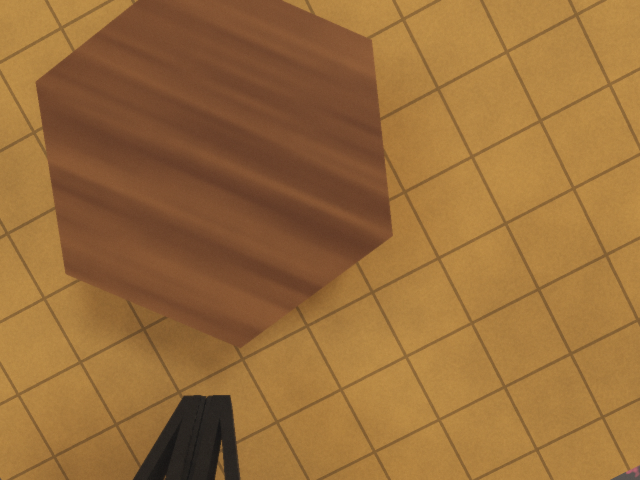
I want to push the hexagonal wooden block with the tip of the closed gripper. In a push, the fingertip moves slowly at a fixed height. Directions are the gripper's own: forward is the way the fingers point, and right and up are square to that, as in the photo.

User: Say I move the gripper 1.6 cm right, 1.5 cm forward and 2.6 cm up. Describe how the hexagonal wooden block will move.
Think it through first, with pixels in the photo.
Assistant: The push goes from (208, 401) to (283, 257).
In the photo, it goes mostly up.
The center of mass is at (232, 166). Projected to the push's height, it's at (221, 161).
The push's line passes right of the center of mass.
Pushing up, right of the center of mass, turns it counterclockwise.
Answer: It slides, and turns counterclockwise by about 20° (seen from above).
